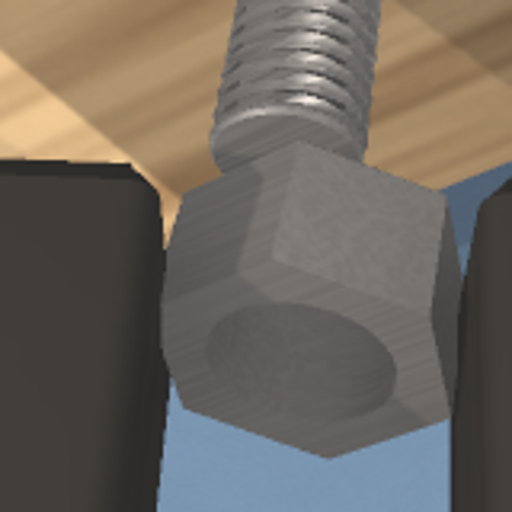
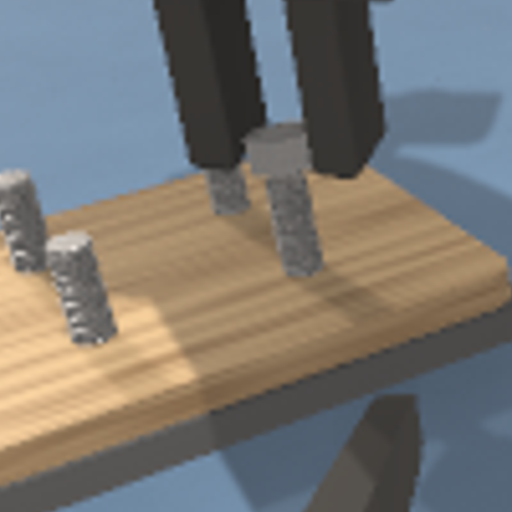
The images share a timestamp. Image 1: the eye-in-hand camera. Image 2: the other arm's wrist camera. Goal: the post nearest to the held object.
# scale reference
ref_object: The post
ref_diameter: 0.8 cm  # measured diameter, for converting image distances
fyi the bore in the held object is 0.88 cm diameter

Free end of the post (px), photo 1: (285, 158)
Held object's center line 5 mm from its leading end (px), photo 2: (285, 140)
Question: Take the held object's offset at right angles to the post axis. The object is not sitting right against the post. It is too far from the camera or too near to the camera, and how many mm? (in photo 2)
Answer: Too near to the camera, by 2.5 mm.
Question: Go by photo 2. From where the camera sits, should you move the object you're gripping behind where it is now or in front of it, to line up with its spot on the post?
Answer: Behind
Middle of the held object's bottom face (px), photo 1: (327, 240)
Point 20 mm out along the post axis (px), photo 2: (263, 76)
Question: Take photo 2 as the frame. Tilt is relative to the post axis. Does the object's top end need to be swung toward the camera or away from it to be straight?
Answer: The top end needs to be swung toward the camera.
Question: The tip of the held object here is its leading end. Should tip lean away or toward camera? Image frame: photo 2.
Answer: away
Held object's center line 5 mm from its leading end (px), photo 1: (308, 329)
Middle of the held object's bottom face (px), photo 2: (291, 166)
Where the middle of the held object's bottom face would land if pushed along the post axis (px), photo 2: (294, 182)
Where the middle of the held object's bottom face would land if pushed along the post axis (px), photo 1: (334, 182)
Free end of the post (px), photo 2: (285, 179)
